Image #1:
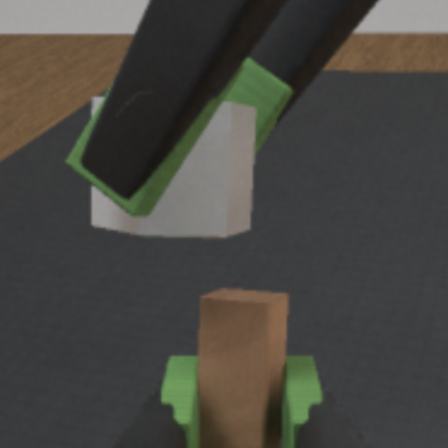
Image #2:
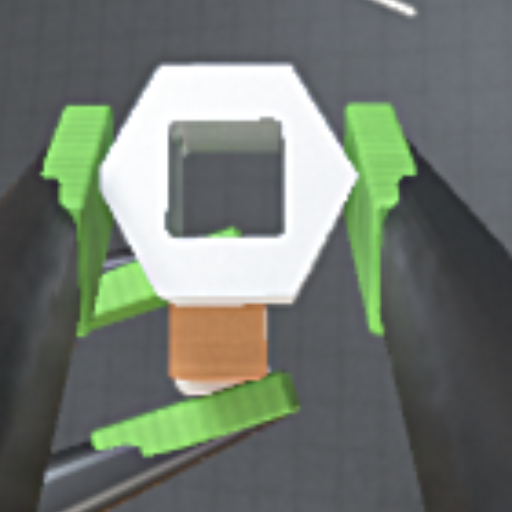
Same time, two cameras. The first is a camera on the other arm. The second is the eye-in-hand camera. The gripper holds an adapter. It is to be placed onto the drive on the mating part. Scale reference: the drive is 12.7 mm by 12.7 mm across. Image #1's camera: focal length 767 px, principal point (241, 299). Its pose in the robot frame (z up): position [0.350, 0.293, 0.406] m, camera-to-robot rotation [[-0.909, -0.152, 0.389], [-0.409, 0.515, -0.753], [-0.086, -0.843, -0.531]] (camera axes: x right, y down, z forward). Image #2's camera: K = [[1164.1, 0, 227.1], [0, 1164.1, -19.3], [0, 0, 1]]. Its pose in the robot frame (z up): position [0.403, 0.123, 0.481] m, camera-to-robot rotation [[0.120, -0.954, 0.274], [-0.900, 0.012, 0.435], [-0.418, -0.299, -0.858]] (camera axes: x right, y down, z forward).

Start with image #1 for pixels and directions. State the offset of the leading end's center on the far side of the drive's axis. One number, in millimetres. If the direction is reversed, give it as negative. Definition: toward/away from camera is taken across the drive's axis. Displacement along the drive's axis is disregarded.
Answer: +6.9

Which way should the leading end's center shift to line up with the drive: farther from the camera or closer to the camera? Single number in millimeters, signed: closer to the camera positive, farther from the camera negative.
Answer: +6.9

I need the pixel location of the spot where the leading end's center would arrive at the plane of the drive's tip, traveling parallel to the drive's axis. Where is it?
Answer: (170, 287)

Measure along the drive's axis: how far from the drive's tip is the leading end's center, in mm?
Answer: 10.6 mm

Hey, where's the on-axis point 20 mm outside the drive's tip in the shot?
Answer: (250, 179)

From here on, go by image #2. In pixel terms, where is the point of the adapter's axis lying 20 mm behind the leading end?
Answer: (226, 180)

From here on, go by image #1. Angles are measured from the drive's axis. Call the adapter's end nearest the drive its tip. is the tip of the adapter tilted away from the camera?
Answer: yes

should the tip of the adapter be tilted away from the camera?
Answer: no

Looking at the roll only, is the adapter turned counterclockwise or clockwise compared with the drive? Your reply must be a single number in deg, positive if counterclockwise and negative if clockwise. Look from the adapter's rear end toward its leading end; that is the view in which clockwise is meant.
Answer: 0

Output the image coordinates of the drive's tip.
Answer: (245, 295)

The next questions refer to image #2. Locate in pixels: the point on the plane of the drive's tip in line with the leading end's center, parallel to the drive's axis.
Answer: (233, 214)

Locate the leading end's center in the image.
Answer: (233, 202)

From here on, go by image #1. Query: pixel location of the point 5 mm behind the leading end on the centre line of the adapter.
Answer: (173, 200)

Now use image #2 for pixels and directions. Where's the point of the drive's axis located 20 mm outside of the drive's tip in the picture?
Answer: (216, 320)

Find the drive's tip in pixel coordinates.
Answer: (217, 328)

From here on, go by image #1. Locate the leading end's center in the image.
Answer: (172, 228)

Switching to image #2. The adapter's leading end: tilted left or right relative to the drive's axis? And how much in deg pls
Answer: Right, 3 degrees
